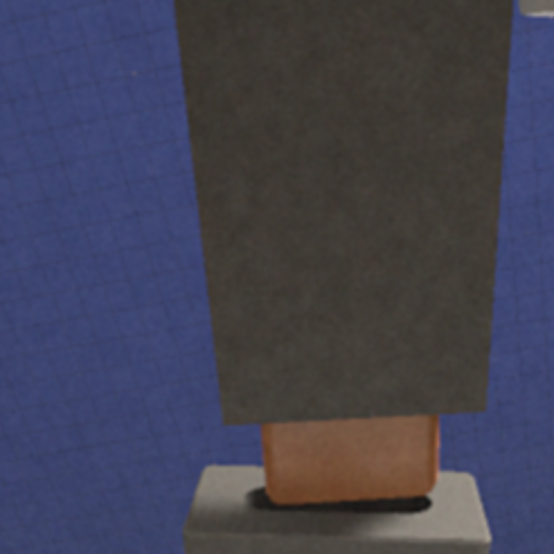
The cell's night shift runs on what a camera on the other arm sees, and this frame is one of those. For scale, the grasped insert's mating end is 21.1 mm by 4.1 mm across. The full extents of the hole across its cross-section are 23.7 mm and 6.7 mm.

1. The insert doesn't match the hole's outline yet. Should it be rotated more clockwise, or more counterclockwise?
It should be rotated more clockwise.
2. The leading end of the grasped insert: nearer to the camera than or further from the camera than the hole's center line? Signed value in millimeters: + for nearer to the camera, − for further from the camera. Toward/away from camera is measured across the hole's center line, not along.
+0.7
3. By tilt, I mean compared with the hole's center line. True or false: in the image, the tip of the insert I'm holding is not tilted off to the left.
True
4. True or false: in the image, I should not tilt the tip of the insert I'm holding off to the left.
False
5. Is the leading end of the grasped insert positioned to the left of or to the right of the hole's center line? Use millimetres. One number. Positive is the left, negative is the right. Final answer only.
-1.7
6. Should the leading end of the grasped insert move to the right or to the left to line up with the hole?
left
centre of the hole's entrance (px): (338, 499)
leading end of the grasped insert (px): (352, 492)
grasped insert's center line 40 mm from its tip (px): (341, 112)
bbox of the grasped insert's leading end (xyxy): [272, 481, 433, 504]
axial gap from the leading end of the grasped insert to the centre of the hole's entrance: 1.4 mm
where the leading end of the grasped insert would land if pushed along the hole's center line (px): (352, 503)
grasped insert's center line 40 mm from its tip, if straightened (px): (363, 113)
